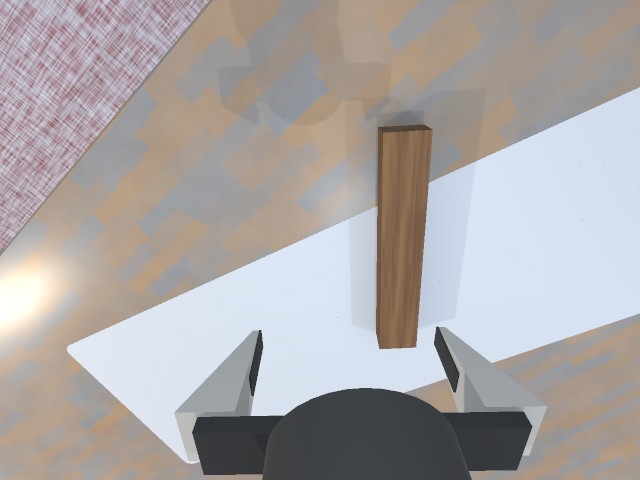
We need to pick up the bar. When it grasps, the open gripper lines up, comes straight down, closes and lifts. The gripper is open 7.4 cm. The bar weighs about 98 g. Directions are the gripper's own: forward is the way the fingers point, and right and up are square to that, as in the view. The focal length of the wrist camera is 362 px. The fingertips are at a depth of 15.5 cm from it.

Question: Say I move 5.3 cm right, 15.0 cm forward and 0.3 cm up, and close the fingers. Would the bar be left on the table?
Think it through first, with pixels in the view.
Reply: Open fingertips: [355, 204] and [448, 202]
Their height above the table: 1.4 cm
Way in: clear.
The fingers overlap it by 1.0 cm from their tips.
Width at the pads: 3.4 cm
Once gripped, the pads press on it head-on.
Weight: about 98 g
Center of mass: [399, 249], 4.3 cm horizontally from the middle of where it's gripped
The pads can hold that.
Answer: No
